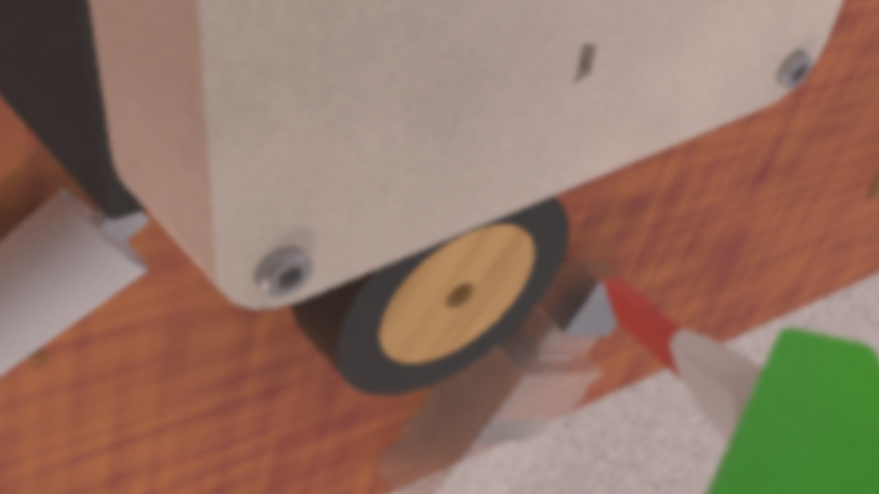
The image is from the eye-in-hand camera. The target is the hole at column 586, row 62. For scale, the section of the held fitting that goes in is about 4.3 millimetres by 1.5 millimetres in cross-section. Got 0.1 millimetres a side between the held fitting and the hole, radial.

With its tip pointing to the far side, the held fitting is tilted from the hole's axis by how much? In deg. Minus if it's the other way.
25
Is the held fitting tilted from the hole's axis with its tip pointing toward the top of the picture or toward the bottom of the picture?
Down
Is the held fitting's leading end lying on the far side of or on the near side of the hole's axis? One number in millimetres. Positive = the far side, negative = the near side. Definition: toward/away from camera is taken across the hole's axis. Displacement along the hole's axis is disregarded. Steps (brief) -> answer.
Tip at x=616, y=295, hole at x=586, y=62
Gap along the axis ≈ 23.2 mm
Pushed straight in, it lands at x=436, y=111
Its miss has a component of 71.8 px to the near side
Scale that way ≈ 6.66 px/mm
Offset = 71.8 / 6.66 = 10.8 mm
Answer: -10.8
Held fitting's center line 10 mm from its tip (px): x=682, y=353
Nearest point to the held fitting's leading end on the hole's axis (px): x=755, y=226
